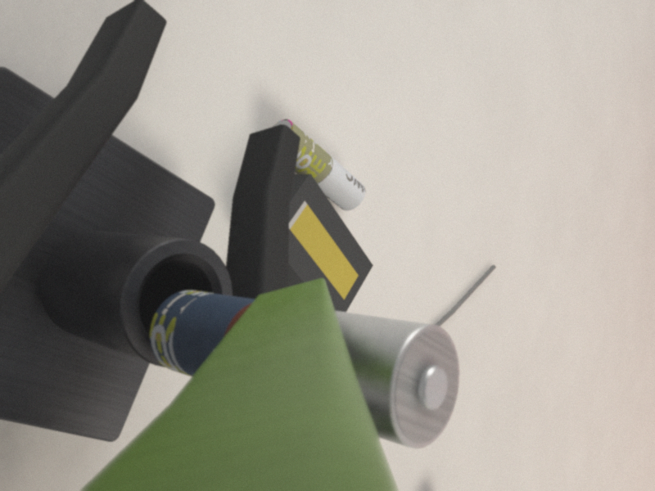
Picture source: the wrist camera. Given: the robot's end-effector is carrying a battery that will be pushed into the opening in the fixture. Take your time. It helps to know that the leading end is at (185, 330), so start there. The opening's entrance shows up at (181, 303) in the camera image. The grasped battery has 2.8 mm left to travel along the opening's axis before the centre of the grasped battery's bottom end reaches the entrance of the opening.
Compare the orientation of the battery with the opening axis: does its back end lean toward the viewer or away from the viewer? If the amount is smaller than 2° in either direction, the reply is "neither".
neither
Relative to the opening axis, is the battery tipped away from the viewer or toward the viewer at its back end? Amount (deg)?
toward, 1.4°
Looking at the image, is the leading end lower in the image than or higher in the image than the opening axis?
lower
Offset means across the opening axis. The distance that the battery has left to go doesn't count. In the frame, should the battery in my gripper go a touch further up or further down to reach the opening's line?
up
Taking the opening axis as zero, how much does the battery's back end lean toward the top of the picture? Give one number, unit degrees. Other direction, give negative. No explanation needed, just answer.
+1.5
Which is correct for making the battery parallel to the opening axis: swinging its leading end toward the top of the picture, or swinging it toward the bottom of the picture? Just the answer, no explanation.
up
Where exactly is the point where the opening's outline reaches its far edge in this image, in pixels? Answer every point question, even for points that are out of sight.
(215, 312)
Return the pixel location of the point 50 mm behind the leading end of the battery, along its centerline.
(352, 368)
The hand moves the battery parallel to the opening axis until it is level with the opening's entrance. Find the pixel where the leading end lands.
(178, 328)
